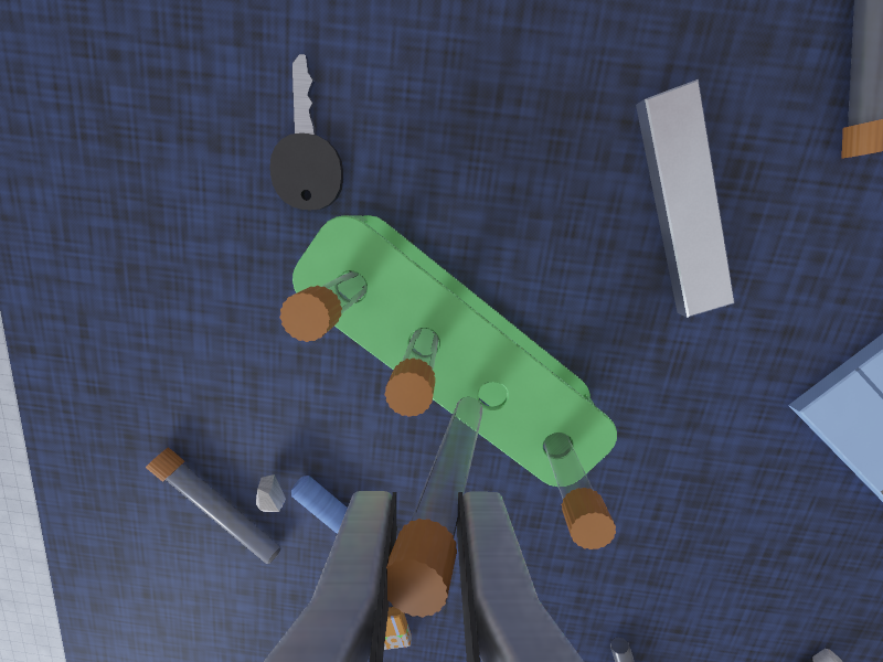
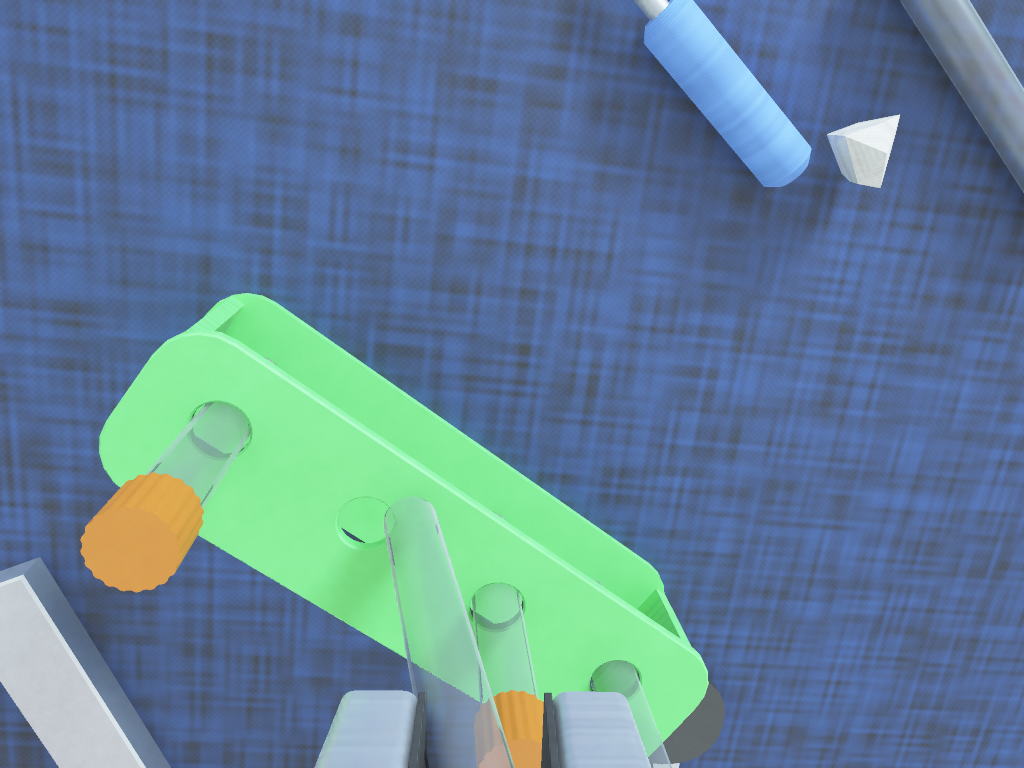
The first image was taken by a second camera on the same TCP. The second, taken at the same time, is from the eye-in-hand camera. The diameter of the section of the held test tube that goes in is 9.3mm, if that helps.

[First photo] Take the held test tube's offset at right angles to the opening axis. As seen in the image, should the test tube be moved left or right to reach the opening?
Right
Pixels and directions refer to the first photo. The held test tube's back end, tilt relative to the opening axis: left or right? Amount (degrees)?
left, 8.1°
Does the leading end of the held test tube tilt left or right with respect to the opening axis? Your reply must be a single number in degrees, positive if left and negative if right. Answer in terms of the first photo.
-8.1
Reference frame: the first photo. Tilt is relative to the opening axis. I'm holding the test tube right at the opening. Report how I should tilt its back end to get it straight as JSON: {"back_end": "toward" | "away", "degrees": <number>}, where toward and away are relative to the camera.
{"back_end": "away", "degrees": 3.2}
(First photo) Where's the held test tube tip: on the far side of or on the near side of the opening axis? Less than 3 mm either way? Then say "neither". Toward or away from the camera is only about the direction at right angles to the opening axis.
neither
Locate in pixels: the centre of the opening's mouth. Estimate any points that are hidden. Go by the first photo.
(492, 396)
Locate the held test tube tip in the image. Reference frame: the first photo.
(469, 408)
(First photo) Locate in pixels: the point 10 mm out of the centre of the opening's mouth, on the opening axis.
(495, 409)
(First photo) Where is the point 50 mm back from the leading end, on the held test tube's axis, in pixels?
(440, 502)
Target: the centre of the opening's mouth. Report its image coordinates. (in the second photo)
(365, 524)
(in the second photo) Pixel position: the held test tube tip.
(409, 518)
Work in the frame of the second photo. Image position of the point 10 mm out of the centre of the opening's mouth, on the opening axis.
(360, 552)
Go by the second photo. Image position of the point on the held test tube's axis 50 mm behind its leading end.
(460, 726)
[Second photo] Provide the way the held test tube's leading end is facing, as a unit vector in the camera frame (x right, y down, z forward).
[-0.24, -0.33, 0.92]
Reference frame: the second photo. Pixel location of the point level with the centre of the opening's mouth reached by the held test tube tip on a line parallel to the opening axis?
(410, 507)
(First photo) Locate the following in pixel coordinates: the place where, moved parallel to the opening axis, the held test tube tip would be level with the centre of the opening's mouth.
(469, 403)
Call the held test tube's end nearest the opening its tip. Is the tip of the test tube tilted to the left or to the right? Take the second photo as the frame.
The tip is tilted to the left.
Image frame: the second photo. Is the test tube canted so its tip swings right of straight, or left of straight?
Left
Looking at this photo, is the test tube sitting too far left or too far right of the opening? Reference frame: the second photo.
It's sitting too far right.
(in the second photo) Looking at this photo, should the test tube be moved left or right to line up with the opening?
It should be moved left.
